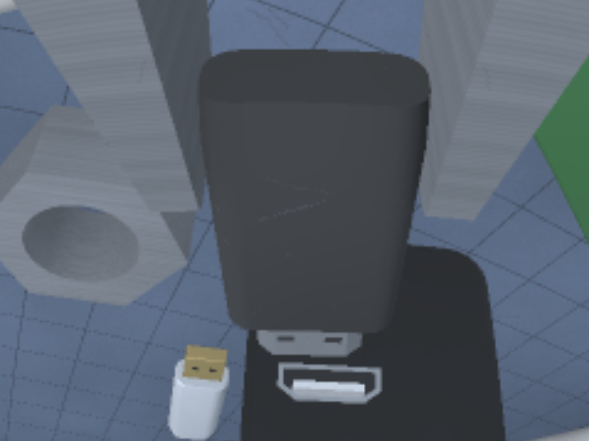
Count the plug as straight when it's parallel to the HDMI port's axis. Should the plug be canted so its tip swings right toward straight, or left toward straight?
Left

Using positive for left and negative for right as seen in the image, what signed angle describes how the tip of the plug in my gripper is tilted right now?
-3°

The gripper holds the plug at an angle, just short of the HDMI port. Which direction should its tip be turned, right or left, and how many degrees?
Left, 3 degrees

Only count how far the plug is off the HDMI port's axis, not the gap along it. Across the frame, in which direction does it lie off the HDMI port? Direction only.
left

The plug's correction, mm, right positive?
4 mm

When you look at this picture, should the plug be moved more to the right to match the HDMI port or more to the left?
right
